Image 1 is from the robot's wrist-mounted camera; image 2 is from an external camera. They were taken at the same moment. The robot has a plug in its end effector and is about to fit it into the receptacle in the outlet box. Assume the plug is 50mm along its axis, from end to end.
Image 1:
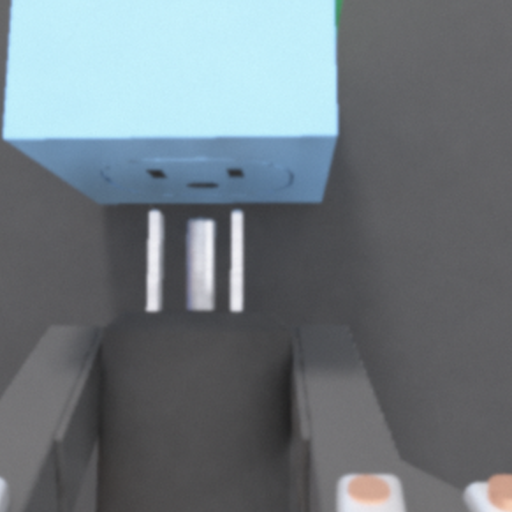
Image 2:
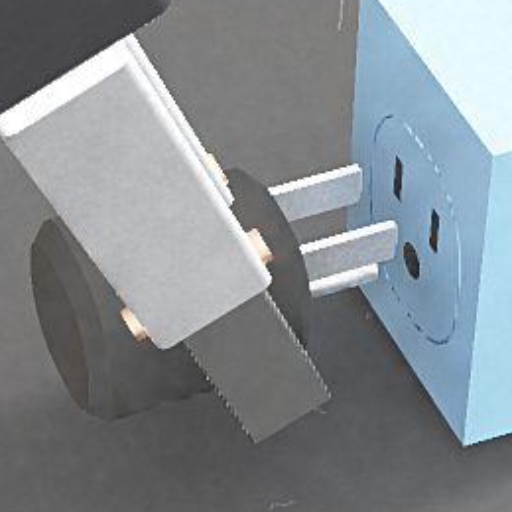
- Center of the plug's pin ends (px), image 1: (199, 215)
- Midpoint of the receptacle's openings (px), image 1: (199, 179)
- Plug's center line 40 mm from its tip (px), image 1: (195, 473)
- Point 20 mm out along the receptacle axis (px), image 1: (197, 301)
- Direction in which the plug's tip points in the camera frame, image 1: [0.00, -0.98, 0.19]
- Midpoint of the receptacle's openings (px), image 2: (414, 231)
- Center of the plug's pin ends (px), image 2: (376, 235)
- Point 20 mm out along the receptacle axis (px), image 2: (290, 264)
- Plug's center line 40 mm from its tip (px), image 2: (123, 307)
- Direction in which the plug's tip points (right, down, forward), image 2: [0.93, -0.29, 0.23]
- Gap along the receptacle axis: 6.3 mm
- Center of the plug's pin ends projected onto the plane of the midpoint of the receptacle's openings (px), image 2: (415, 225)
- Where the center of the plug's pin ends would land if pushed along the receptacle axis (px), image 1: (199, 177)

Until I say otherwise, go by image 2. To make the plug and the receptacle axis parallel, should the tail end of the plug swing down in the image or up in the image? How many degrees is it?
Up, 1.0°

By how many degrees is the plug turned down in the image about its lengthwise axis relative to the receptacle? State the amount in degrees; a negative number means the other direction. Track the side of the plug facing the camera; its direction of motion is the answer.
2.7

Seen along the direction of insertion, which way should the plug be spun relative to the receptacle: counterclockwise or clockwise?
It should be spun counterclockwise.
